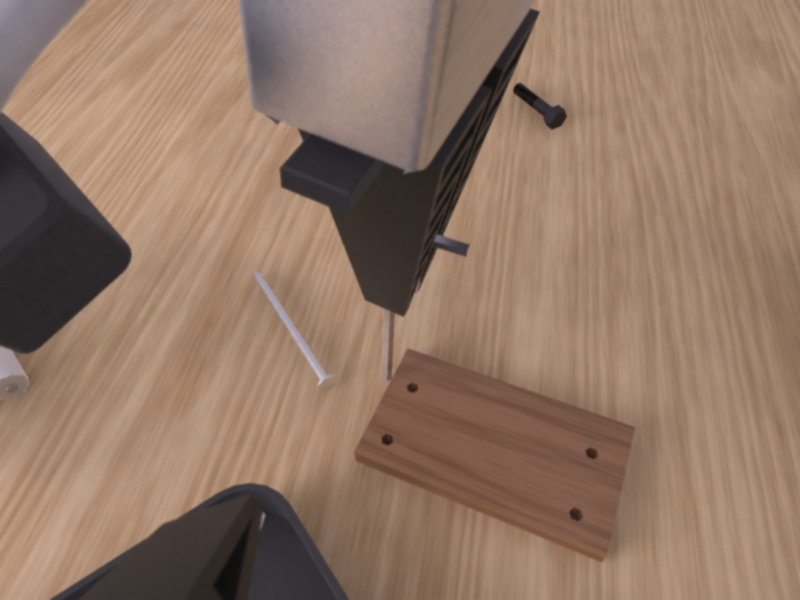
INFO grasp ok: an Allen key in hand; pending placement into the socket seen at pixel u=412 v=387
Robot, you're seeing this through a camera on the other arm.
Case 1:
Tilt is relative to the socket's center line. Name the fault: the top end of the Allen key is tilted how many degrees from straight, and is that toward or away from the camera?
8 degrees away from the camera

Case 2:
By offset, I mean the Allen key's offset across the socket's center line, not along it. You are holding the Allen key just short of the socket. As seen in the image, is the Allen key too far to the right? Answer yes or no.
No

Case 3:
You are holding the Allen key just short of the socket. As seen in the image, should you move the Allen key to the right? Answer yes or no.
Yes

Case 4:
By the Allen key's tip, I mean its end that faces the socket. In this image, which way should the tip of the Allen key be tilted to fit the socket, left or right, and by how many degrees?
Right, 4 degrees

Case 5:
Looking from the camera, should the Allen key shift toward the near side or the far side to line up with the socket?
Near side

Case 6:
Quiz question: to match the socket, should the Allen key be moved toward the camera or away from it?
Toward it

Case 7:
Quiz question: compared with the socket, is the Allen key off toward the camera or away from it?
Away from it
